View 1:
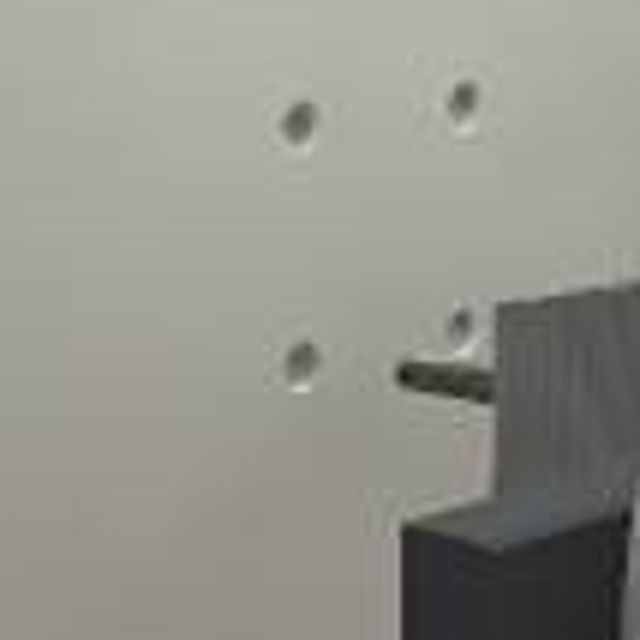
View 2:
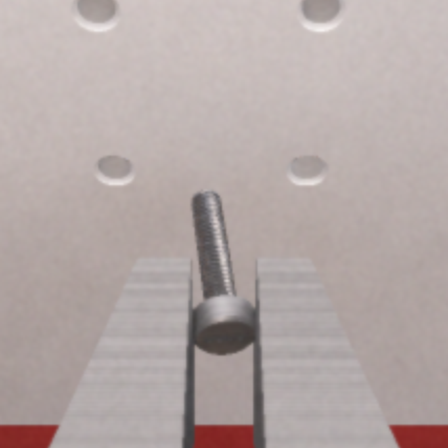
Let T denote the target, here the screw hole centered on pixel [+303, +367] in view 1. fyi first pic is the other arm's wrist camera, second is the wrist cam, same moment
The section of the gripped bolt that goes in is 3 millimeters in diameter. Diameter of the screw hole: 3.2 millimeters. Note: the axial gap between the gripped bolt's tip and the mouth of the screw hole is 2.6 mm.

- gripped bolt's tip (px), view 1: (404,371)
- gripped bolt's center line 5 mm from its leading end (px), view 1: (454,380)
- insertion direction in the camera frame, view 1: [-0.78, -0.19, 0.59]
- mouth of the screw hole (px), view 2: (114,170)
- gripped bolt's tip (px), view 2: (205,199)
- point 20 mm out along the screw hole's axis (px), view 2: (98,338)
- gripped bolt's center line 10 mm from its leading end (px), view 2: (217,279)
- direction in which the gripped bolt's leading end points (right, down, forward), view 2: [-0.12, -0.76, 0.64]
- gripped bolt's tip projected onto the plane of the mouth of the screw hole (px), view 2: (205,180)
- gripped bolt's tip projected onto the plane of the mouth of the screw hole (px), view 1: (381,366)
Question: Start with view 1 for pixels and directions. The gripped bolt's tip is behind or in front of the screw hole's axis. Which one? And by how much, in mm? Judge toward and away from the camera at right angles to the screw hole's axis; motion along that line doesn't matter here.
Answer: 9 mm behind
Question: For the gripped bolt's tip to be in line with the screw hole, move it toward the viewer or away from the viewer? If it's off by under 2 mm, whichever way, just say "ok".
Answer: toward
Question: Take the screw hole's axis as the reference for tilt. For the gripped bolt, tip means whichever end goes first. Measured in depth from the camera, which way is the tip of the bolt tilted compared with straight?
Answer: Toward the camera
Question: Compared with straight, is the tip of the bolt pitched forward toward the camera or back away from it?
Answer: The tip is pitched forward toward the camera.
